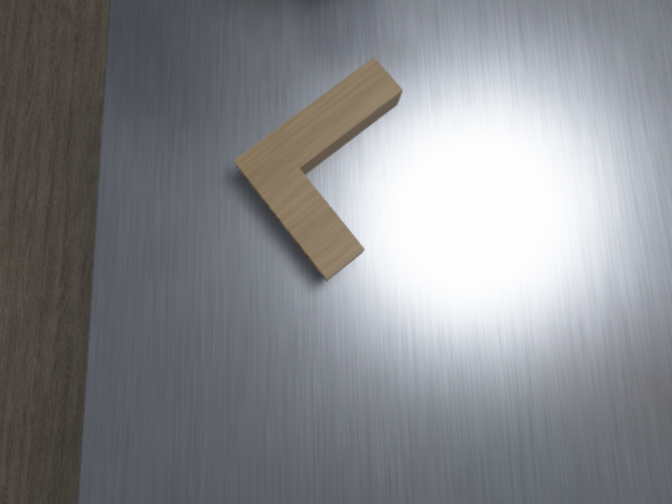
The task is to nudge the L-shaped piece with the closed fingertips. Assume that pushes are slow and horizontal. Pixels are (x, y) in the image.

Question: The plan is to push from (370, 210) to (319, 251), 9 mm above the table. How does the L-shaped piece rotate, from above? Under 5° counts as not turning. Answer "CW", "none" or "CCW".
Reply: CW
